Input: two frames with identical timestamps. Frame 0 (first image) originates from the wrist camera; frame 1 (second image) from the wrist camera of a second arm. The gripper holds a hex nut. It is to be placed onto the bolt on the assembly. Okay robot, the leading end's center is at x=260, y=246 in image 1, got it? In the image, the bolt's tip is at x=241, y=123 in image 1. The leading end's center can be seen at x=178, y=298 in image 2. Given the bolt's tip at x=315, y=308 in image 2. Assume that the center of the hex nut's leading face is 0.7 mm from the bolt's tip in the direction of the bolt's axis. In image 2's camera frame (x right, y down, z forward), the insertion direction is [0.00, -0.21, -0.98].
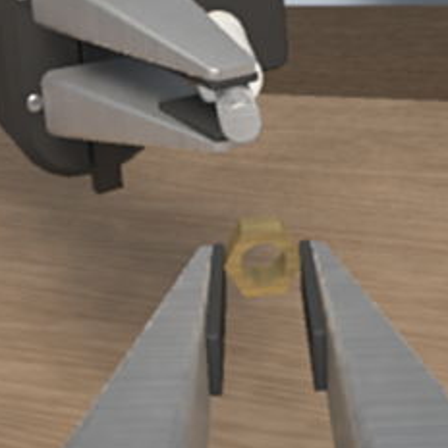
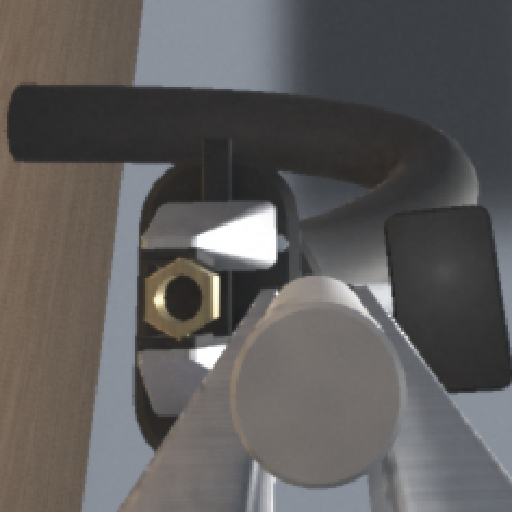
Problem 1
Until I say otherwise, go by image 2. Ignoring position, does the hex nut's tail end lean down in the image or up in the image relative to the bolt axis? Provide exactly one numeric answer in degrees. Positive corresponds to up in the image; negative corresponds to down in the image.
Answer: -2
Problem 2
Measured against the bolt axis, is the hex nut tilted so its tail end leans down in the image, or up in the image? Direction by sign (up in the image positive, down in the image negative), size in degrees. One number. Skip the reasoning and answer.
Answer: -2
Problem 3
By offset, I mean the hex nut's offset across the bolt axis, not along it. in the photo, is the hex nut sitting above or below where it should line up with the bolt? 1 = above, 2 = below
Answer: 1
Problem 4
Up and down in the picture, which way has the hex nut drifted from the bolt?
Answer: Up
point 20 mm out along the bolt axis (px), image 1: x=253, y=166
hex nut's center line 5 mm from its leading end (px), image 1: x=262, y=259
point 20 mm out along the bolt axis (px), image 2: x=315, y=299
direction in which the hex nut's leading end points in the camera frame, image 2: [-0.02, -0.24, -0.97]
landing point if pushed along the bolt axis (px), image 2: x=178, y=299
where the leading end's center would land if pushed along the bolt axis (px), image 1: x=260, y=244
